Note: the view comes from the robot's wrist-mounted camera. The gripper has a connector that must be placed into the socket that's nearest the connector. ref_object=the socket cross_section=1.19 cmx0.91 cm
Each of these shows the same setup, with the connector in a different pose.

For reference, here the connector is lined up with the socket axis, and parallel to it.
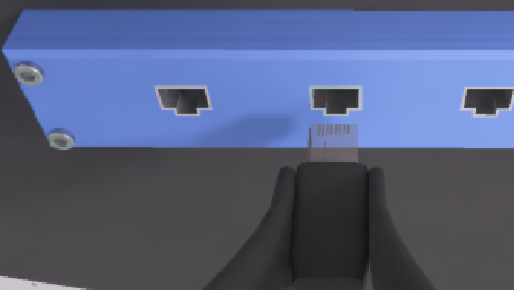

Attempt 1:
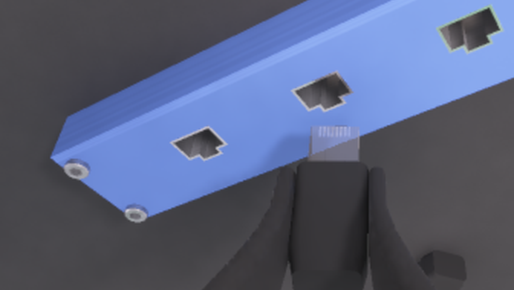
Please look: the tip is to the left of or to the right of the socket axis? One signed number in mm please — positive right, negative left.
3.8
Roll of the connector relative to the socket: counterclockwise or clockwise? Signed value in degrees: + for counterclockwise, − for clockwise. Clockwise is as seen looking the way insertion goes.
-29
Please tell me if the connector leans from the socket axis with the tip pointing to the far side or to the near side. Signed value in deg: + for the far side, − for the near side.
4
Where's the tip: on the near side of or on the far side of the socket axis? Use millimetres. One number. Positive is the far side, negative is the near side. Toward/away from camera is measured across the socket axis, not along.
5.9
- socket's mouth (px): [322, 91]
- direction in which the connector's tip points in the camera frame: [0.01, -0.71, 0.71]

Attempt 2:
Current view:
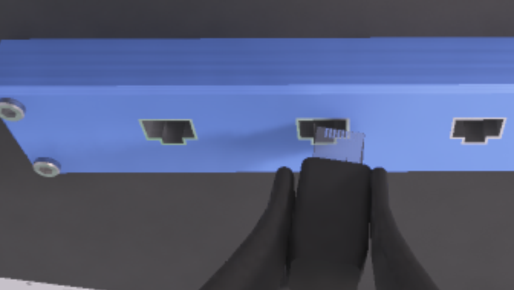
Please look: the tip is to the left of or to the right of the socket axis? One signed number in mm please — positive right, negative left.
4.1
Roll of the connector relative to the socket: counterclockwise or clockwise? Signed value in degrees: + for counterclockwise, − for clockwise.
-8
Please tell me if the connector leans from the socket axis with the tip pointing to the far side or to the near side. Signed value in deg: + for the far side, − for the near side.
13
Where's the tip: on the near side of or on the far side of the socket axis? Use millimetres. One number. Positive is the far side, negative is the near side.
-1.4
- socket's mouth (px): [323, 128]
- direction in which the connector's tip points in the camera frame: [0.05, -0.65, 0.76]

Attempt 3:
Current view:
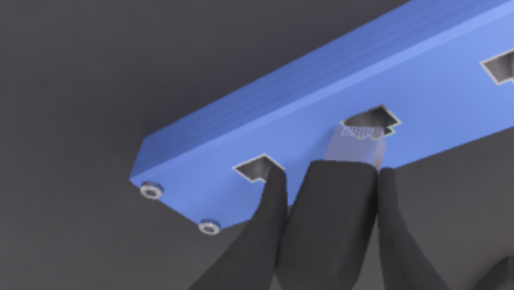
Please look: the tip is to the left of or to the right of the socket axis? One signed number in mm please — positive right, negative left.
-1.7
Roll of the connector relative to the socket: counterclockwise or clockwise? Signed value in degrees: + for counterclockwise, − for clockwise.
-27
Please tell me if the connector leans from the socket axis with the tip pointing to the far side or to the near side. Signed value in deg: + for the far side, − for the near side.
7
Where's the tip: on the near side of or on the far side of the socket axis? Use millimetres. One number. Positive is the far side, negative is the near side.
1.4
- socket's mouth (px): [370, 122]
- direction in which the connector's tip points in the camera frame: [0.24, -0.70, 0.67]

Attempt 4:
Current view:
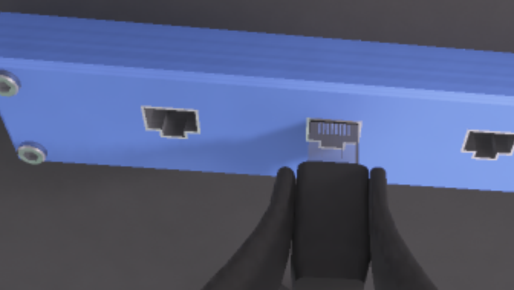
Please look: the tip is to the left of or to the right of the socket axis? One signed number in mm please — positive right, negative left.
0.0
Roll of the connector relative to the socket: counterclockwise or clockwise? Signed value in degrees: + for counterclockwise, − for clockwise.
0
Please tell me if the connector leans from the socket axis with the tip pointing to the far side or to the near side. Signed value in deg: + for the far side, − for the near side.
0
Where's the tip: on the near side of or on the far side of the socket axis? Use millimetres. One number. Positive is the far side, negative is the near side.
0.0
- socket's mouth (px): [333, 131]
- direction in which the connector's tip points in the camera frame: [0.00, -0.76, 0.65]

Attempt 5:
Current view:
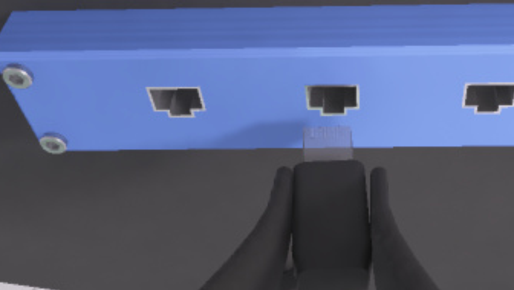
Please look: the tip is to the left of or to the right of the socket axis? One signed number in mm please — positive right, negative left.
-0.8
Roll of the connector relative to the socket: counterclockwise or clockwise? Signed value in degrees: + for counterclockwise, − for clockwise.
-1
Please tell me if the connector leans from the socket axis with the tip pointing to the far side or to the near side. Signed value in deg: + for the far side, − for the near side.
5
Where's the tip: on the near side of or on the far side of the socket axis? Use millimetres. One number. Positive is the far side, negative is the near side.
5.1
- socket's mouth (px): [332, 97]
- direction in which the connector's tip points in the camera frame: [-0.06, -0.70, 0.71]

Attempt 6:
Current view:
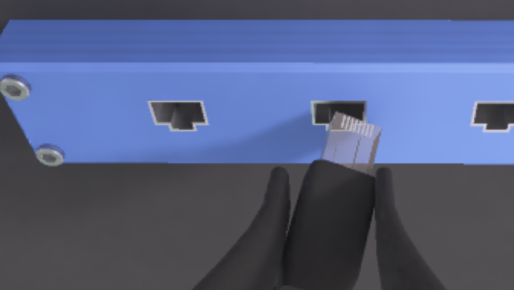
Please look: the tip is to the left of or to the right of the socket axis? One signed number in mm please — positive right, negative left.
4.0
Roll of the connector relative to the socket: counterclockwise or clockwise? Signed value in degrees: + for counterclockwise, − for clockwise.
-18
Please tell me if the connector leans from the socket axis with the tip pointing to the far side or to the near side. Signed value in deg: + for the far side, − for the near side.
-11
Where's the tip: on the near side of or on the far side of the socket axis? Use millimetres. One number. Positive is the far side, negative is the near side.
0.5
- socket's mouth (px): [339, 113]
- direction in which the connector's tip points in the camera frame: [0.21, -0.84, 0.49]

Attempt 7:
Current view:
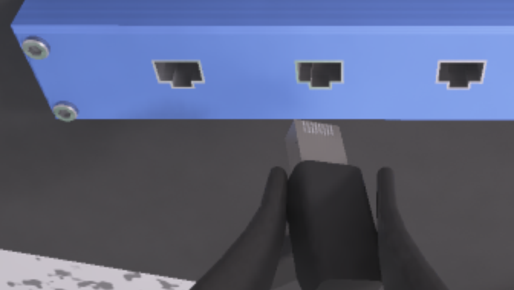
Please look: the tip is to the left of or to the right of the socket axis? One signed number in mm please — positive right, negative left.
-1.0
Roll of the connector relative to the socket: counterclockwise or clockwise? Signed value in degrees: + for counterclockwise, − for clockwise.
-24
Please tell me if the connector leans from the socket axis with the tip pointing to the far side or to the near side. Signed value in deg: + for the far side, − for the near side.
-2
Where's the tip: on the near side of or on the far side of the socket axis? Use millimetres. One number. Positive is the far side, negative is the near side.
-5.3
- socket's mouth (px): [319, 71]
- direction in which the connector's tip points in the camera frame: [-0.19, -0.77, 0.60]
